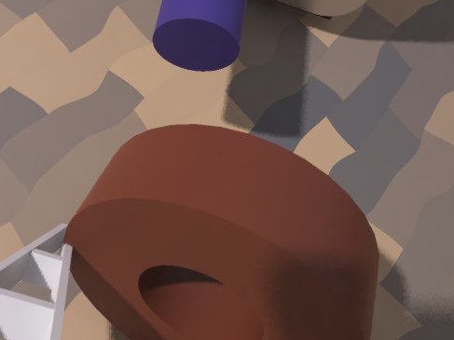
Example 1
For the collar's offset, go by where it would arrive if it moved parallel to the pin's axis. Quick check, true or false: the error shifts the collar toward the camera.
False
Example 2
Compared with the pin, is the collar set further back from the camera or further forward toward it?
Further back
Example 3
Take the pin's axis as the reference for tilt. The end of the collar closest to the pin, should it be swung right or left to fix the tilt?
It should be swung left.
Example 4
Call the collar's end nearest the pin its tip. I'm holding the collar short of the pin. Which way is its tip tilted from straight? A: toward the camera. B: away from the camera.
B
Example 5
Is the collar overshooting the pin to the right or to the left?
right
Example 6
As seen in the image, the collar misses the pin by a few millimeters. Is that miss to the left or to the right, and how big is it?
To the right, 14.0 mm
